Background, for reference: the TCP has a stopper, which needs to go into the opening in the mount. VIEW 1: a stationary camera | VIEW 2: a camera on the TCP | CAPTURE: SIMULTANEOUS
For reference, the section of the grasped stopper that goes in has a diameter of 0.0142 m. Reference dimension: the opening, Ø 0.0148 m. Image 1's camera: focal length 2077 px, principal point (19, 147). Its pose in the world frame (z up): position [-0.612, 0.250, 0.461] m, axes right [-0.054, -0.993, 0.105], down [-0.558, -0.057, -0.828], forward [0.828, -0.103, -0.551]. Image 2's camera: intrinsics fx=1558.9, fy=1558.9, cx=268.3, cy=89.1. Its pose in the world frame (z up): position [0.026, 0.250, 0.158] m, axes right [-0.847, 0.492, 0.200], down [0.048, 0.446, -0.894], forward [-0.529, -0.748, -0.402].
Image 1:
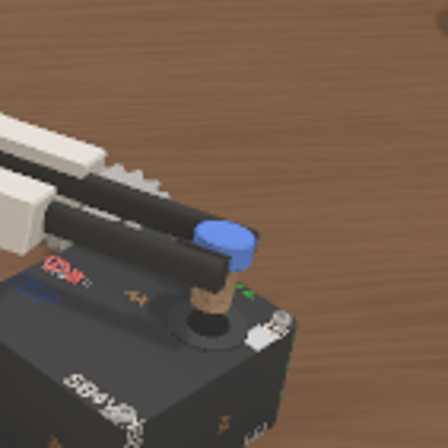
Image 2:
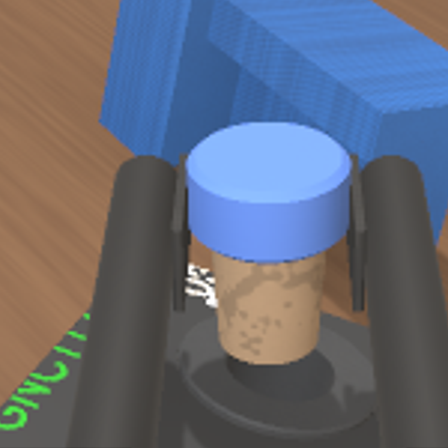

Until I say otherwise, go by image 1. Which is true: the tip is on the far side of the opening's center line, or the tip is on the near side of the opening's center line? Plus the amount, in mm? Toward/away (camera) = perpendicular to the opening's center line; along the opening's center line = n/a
Far side, 3.0 mm
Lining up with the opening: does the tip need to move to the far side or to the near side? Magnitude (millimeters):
Near side, 3.0 mm
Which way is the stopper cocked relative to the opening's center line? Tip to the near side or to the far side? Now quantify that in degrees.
Near side, 12°
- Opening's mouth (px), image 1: (208, 323)
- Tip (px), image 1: (210, 304)
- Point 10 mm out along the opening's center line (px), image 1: (213, 299)
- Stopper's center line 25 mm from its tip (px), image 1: (225, 235)
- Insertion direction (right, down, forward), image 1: [-0.10, 0.83, 0.55]
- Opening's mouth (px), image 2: (280, 366)
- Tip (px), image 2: (268, 335)
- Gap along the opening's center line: 5.4 mm
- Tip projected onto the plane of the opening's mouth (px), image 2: (260, 370)
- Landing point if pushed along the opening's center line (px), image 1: (207, 317)
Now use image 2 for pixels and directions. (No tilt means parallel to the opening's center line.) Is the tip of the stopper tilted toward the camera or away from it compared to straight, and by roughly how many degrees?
Away from the camera, 3°
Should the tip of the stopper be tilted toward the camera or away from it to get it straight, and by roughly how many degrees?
Toward the camera, 3°
